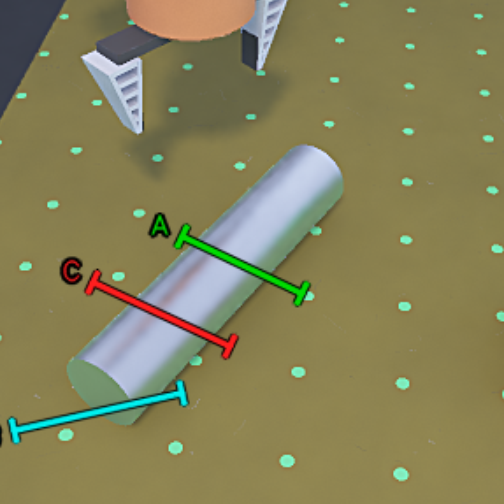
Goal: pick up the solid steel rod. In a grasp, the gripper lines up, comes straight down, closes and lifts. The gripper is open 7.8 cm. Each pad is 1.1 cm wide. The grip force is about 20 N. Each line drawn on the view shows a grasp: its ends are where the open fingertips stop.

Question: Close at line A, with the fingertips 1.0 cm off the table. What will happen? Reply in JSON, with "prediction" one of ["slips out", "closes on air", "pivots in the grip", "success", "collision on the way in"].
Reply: {"prediction": "pivots in the grip"}
